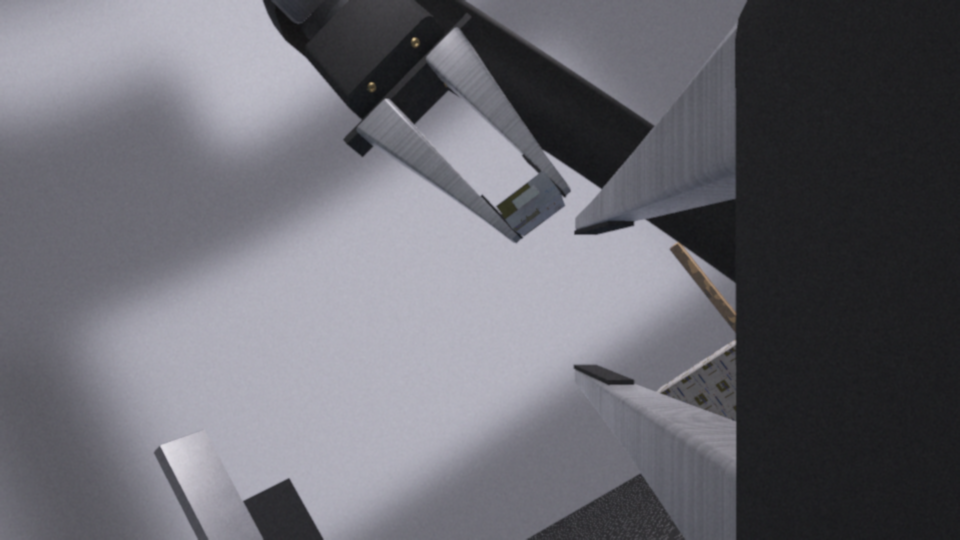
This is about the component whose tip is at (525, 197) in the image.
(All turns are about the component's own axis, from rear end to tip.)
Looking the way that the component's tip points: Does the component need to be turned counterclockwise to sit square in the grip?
No
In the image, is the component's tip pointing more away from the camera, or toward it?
Toward
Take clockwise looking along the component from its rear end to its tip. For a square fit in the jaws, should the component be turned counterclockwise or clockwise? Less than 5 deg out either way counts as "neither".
Clockwise
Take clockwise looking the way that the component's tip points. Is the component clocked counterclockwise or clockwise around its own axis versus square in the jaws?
Counterclockwise
